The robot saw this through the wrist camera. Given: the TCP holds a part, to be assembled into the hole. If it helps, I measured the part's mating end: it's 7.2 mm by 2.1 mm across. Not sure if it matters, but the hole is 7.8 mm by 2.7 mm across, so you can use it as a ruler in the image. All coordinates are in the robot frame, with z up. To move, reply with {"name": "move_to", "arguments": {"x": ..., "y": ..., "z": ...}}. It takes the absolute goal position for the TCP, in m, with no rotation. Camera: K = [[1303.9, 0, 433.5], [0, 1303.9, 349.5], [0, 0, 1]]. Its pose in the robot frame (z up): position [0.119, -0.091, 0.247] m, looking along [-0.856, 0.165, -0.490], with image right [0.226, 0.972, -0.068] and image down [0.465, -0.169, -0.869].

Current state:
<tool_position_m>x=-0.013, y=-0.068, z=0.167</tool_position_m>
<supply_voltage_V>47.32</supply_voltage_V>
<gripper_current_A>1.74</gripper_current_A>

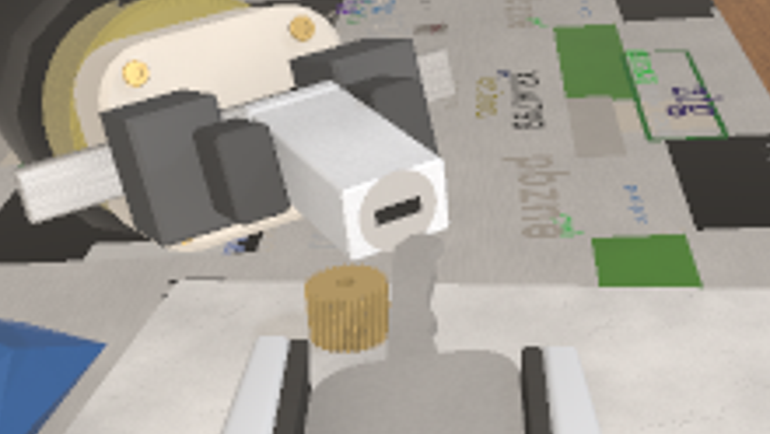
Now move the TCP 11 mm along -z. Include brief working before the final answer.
Now at x=-0.013, y=-0.068, z=0.167
Move by x=0.000, y=0.000, z=-0.011
x: -0.013 + 0.000 = -0.013
y: -0.068 + 0.000 = -0.068
z: 0.167 - 0.011 = 0.156
Answer: {"name": "move_to", "arguments": {"x": -0.013, "y": -0.068, "z": 0.156}}

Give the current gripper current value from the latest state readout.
1.74 A
